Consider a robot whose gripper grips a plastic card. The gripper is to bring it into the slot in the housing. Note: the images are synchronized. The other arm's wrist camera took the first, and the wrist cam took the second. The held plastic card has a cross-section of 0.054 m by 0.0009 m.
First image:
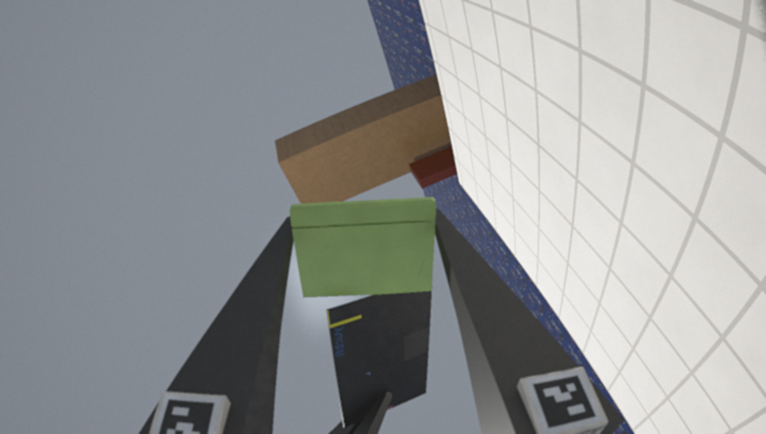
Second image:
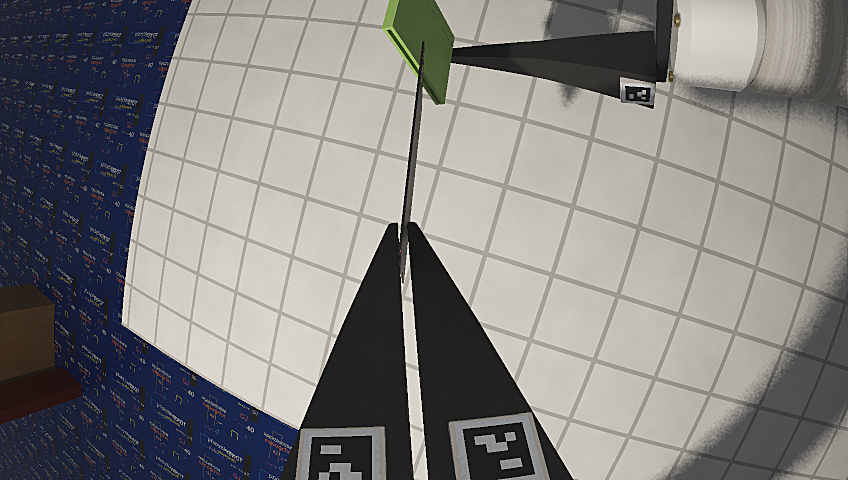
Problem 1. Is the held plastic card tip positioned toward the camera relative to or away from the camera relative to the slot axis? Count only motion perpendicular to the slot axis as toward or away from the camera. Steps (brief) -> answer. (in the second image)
The second image: tip at (422, 79), slot at (416, 69)
The first image: tip at (382, 292), slot at (367, 291)
Let g be the gap along the axis, d the offset away from the second image's camera, and s the offset to the right in the second image
s ≈ 3.2 mm
In the second image it looks 4.1 mm out along the axis: 0.81 g + 0.58 d - 0.01 s = 4.1
In the first image it looks 6.7 mm across the axis (right is positive): 0.87 d + 0.49 s = 6.7
Solving: g = 0.9 mm, d = 5.9 mm
Answer: Away

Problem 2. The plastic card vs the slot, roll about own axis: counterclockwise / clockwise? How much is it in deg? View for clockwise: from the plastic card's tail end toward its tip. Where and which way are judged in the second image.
Clockwise, 24°

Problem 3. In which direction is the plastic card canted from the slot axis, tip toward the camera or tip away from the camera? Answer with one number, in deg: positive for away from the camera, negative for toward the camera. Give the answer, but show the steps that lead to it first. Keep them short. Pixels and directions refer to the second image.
Tip at (422, 79)
50 mm back along its center line: (410, 182)
If it were straight, that would be at (404, 182)
The difference has a component of 1.3 px toward the camera
At about 0.91 px/mm, that's 1.3 / 0.91 = 1.4 mm
Its tail end leans asin(1.4 / 50) = 2° that way, so its tip points away from the camera
Answer: 2

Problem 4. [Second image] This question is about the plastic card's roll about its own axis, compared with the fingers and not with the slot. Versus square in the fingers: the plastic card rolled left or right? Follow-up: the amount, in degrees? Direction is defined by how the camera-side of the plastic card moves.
0°

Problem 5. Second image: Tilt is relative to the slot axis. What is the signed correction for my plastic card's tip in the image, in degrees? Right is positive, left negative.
3°

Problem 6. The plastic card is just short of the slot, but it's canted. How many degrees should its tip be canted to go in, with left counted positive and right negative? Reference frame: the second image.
-3°
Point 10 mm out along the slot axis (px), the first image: (368, 308)
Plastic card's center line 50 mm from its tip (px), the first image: (384, 368)
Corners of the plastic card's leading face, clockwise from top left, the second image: (422, 42), (424, 43), (421, 110), (420, 109)
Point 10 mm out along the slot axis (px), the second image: (413, 88)
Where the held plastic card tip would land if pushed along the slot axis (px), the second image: (422, 78)
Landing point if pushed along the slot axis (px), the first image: (382, 290)
